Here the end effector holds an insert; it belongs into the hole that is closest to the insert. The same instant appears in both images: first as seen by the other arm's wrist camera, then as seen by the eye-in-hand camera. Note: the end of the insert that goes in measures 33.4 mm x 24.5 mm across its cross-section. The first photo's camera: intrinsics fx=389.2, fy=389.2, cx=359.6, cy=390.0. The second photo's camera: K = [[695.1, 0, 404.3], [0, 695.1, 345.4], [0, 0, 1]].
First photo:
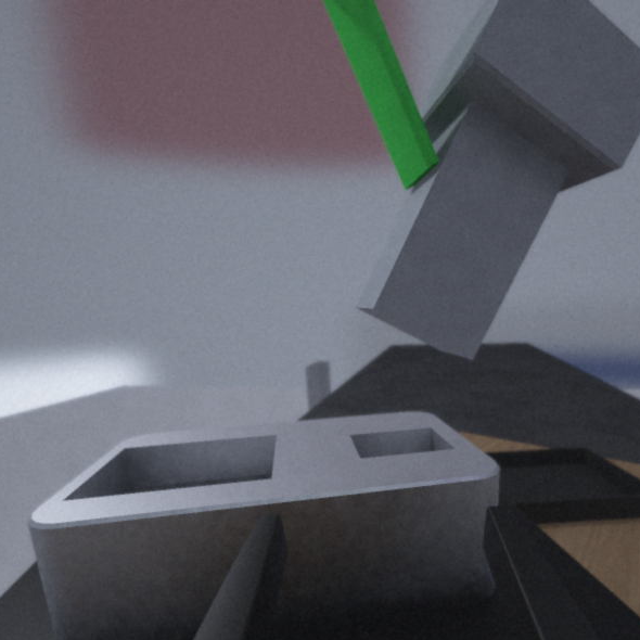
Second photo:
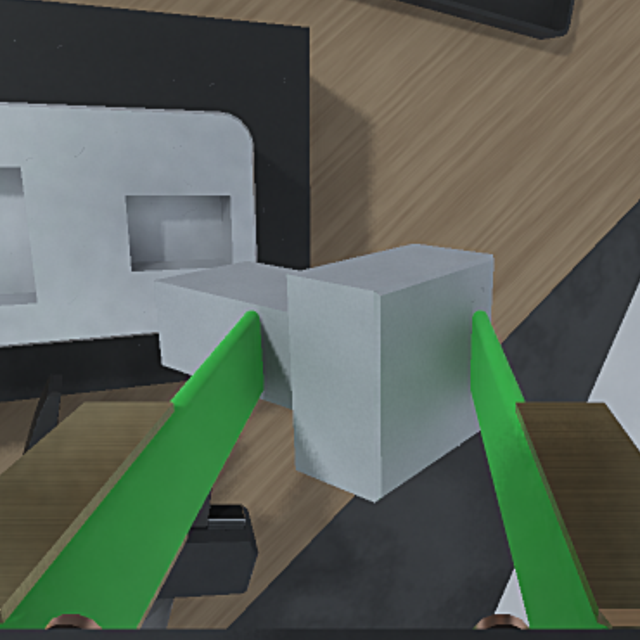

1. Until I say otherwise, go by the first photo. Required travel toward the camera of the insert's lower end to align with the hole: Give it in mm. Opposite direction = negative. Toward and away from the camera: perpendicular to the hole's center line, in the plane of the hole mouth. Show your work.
Leading end at (410, 332), hole at (399, 441)
Gap along the axis ≈ 41.8 mm
Pushed straight in, it lands at (412, 458)
Its miss has a component of 16.9 px toward the camera
Scale that way ≈ 1.03 px/mm
Offset = 16.9 / 1.03 = 16.4 mm
=> -16.4

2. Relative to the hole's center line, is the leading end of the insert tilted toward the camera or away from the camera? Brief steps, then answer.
If it were straight, the insert would be seen about 86° from end-on
It's seen about 95° from end-on
Its tail end leans 95 - 86 = 9° away from the camera, so its leading end points toward the camera
=> Toward

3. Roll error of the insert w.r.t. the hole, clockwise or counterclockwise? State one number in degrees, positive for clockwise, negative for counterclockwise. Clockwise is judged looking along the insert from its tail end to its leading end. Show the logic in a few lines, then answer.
Across its leading end, its midline runs from (363, 308) to (454, 354)
Matched to the hole, that would run from (363, 308) to (455, 354)
So it's rolled about 2° counterclockwise
=> -2

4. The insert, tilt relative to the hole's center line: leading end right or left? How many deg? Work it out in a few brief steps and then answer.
Leading end at (410, 332)
50 mm back along its center line: (486, 178)
If it were straight, that would be at (409, 154)
The difference has a component of 79.8 px right
At about 3.53 px/mm, that's 79.8 / 3.53 = 22.6 mm
Its tail end leans asin(22.6 / 50) = 27° that way, so its leading end points left
=> Left, 27 degrees
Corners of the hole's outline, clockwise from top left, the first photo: (349, 435), (430, 427), (455, 448), (360, 458)
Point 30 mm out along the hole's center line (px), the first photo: (397, 362)
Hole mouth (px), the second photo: (181, 232)
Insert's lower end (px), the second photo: (206, 310)
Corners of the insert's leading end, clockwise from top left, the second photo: (153, 280), (246, 260), (251, 336), (162, 364)
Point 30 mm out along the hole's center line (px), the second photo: (197, 246)
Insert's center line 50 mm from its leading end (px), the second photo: (332, 343)
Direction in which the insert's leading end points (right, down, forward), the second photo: [-0.81, -0.20, 0.56]
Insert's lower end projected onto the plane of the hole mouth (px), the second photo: (183, 282)
